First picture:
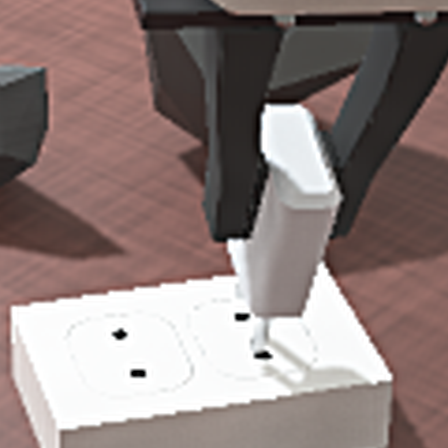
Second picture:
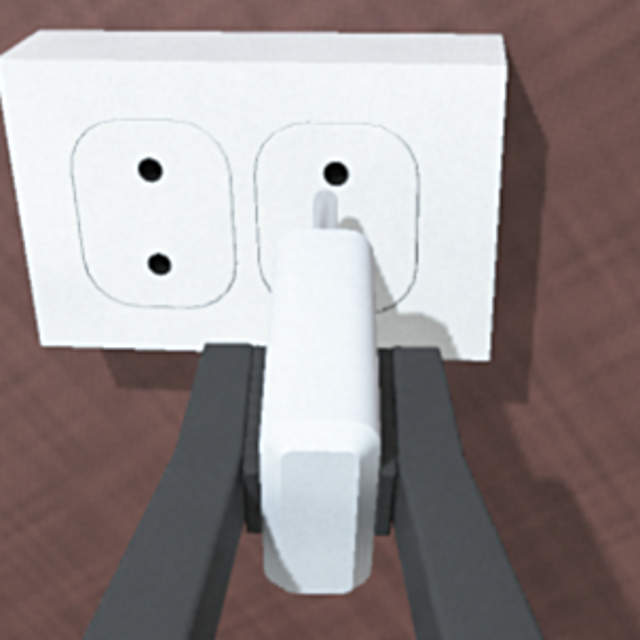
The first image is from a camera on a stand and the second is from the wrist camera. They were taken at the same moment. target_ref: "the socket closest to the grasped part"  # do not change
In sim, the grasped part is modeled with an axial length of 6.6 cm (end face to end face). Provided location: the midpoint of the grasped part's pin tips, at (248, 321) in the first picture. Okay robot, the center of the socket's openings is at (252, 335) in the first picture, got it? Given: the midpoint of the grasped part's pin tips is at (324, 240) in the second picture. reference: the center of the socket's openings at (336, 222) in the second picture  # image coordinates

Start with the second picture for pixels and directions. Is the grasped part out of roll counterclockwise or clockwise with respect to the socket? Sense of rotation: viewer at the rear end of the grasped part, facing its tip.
clockwise
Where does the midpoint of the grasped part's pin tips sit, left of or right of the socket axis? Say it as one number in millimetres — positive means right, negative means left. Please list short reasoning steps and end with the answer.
Tip at (324, 240), socket at (336, 222)
Gap along the axis ≈ 5.8 mm
Pushed straight in, it lands at (328, 228)
Its miss has a component of 6.8 px left
Scale that way ≈ 5.35 px/mm
Offset = 6.8 / 5.35 = 1.3 mm
So: -1.3
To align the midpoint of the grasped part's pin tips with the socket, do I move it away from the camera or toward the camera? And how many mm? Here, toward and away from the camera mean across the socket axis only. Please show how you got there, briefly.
The second picture: tip at (324, 240), socket at (336, 222)
The first picture: tip at (248, 321), socket at (252, 335)
Let g be the gap along the axis, d the offset away from the second picture's camera, and s the offset to the right in the second picture
s ≈ -1.3 mm
In the second picture it looks 3.8 mm out along the axis: 0.38 g + 0.92 d + 0.01 s = 3.8
In the first picture it looks 3.8 mm out along the axis: 0.82 g - 0.57 d + 0.04 s = 3.8
Solving: g = 5.9 mm, d = 1.7 mm
So: toward, 1.7 mm
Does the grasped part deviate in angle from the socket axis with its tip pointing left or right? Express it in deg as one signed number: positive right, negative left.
-9
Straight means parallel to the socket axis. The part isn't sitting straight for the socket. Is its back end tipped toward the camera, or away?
Away
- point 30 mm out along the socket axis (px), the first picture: (256, 244)
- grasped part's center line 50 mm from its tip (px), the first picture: (285, 192)
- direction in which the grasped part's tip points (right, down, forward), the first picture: [-0.06, 0.67, 0.74]
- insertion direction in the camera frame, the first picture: [0.07, 0.83, 0.56]
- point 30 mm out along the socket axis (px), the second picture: (318, 291)
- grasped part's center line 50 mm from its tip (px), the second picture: (320, 443)
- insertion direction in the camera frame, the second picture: [0.09, -0.48, 0.87]
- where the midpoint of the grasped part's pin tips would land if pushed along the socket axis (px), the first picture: (247, 339)
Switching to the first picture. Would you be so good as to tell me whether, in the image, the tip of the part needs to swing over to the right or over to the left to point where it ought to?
It needs to swing 9° over to the right.
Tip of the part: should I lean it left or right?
Right.
